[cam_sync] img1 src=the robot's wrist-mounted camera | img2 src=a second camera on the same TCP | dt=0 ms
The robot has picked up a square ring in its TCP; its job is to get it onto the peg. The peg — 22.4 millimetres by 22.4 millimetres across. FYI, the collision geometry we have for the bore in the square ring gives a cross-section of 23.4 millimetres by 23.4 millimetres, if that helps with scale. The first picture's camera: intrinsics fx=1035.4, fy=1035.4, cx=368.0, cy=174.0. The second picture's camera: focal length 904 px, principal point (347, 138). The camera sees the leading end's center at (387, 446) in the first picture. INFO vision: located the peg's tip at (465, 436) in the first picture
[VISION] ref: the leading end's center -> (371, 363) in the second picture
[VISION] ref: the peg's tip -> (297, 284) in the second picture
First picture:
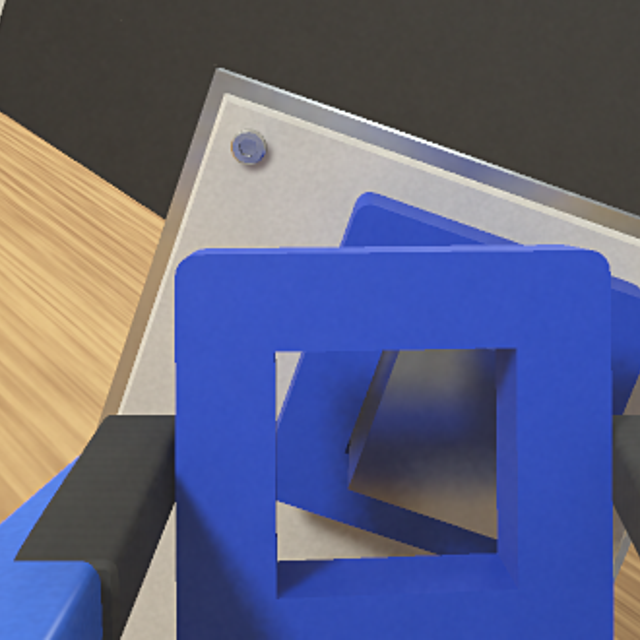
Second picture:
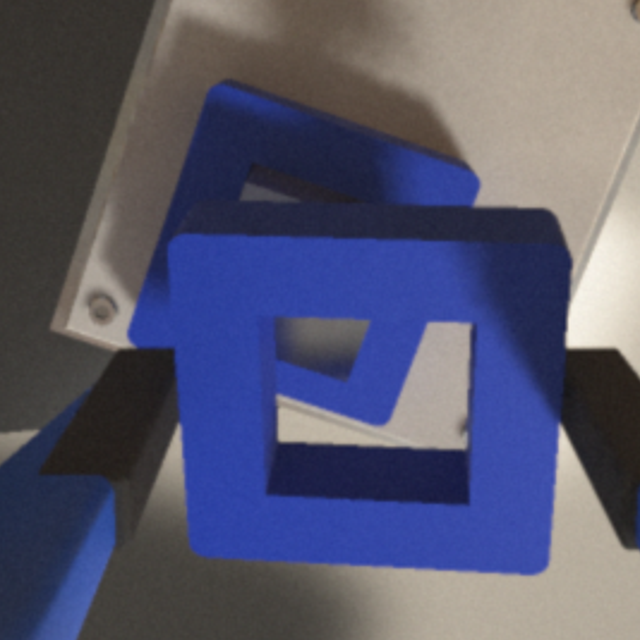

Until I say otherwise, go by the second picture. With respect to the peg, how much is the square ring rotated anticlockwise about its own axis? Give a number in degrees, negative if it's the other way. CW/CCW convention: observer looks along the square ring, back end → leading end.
20

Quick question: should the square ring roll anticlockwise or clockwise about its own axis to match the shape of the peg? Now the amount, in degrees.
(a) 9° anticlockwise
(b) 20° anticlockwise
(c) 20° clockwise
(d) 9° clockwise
c

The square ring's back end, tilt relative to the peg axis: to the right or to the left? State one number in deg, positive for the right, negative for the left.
-4

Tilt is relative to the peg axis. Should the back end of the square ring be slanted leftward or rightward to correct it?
It should be slanted rightward.

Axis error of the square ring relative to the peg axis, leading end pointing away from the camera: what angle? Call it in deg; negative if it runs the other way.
-10

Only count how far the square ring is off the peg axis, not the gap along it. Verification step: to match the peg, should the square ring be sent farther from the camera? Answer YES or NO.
NO

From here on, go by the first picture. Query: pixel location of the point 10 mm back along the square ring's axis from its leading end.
(397, 471)

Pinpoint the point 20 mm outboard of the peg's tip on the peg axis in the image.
(483, 515)

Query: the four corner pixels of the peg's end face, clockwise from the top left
(410, 322), (585, 382), (519, 546), (347, 489)

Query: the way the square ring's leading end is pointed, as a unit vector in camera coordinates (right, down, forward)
[-0.08, 0.01, 1.00]

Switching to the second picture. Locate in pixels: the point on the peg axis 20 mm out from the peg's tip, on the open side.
(287, 338)

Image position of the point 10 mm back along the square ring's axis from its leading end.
(366, 413)

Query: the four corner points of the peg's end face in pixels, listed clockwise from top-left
(245, 182), (402, 236), (347, 383), (193, 331)

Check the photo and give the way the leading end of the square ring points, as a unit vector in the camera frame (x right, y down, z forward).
[0.08, -0.31, 0.95]

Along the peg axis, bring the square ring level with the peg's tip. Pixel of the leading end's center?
(368, 320)

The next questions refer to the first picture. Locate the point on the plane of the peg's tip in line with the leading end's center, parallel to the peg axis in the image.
(385, 395)
